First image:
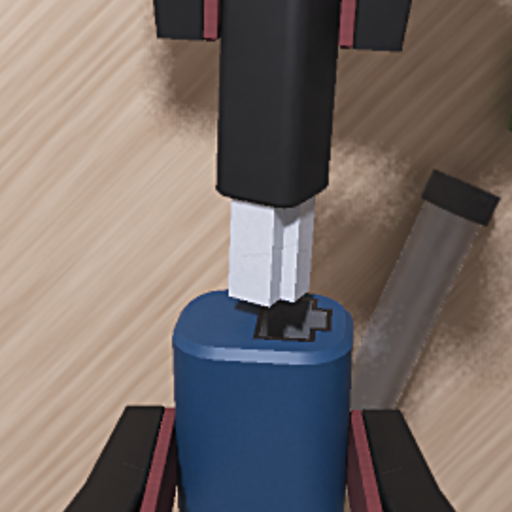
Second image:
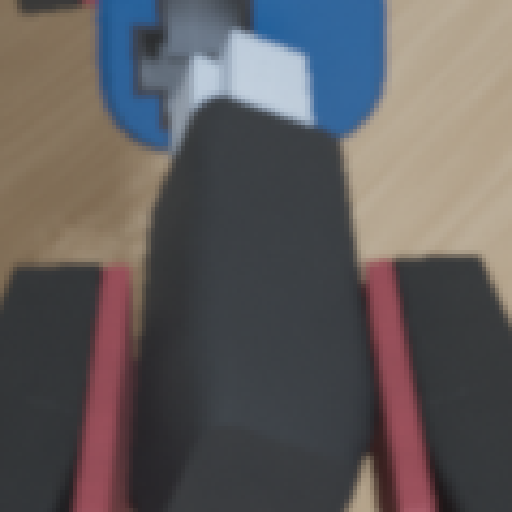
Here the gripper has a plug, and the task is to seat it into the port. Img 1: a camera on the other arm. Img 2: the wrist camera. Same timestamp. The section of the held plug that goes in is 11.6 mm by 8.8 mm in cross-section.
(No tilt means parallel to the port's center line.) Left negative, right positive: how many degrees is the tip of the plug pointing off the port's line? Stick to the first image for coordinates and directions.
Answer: -2°

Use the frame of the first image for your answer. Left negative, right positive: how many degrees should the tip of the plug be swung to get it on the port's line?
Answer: 2°

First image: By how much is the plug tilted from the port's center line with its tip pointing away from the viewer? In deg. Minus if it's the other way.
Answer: -1

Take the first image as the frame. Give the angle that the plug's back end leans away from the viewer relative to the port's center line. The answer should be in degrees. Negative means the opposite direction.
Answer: +1

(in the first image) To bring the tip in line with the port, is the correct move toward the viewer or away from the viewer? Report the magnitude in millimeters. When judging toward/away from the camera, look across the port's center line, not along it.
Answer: 2.9 mm toward

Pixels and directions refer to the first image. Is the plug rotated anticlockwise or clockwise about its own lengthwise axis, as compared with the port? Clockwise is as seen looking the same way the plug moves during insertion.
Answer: clockwise

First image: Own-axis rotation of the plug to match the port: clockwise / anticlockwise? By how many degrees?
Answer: 23 degrees anticlockwise

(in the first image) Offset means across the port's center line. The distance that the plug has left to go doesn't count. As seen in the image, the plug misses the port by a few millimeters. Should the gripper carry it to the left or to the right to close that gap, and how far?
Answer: To the right, 2.9 mm

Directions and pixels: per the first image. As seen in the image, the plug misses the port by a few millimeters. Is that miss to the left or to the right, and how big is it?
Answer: To the left, 2.9 mm
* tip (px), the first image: (267, 288)
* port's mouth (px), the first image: (287, 317)
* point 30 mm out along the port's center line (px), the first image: (290, 113)
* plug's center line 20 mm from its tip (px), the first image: (274, 156)
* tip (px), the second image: (243, 100)
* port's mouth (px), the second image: (206, 57)
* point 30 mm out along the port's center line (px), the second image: (217, 221)
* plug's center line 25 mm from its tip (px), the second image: (247, 251)
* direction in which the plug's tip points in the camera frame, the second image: [0.00, -0.27, 0.96]
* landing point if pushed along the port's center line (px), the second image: (242, 85)
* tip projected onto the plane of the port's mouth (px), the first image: (267, 308)

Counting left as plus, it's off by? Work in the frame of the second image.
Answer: -2.9 mm
